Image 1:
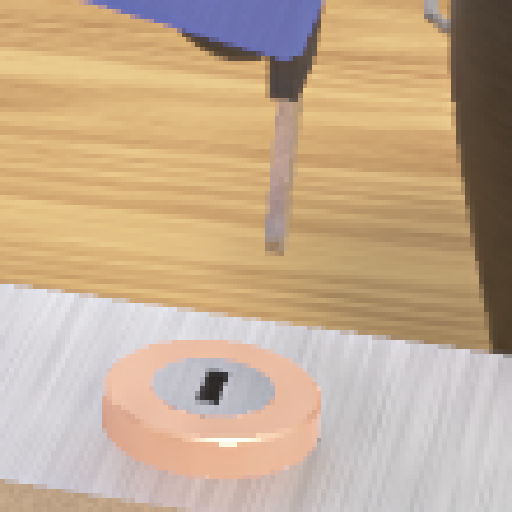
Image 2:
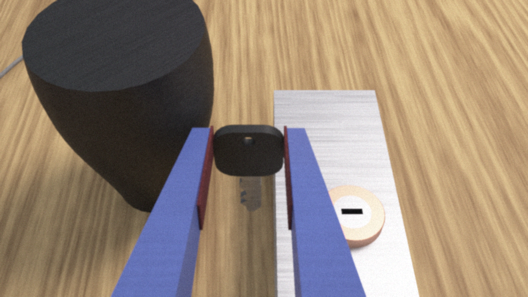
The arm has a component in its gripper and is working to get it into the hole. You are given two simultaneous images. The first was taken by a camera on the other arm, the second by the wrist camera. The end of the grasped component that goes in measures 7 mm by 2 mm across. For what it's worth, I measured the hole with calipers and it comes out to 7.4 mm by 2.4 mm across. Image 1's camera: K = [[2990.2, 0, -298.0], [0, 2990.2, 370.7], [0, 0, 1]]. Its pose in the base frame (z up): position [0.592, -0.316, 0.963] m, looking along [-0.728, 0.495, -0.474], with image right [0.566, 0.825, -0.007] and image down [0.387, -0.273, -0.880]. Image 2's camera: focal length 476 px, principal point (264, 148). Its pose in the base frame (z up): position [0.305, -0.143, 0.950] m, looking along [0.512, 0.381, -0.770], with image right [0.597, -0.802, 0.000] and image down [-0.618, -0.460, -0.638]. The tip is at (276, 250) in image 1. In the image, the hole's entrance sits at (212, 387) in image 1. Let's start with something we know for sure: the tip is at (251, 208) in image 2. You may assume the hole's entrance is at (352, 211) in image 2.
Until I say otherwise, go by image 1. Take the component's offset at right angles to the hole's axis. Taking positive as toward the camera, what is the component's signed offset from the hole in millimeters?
-34.1 mm

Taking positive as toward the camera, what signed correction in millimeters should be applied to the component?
+34.1 mm

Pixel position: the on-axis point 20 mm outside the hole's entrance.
(227, 215)

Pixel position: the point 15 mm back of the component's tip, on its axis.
(287, 131)

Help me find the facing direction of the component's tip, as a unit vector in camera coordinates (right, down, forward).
[0.01, 0.88, 0.47]

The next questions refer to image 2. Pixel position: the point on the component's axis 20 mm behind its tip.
(249, 174)

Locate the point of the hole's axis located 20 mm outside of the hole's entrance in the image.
(361, 176)

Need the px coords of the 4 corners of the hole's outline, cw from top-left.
(340, 208), (362, 208), (363, 214), (341, 214)

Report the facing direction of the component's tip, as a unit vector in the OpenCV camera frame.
[0.00, 0.64, 0.77]

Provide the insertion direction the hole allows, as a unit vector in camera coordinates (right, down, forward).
[0.00, 0.64, 0.77]

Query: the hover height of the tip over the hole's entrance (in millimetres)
0.2 mm

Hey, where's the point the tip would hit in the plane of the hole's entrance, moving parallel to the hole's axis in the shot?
(251, 209)

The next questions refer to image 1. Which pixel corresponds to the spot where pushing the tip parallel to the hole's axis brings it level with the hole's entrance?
(275, 251)
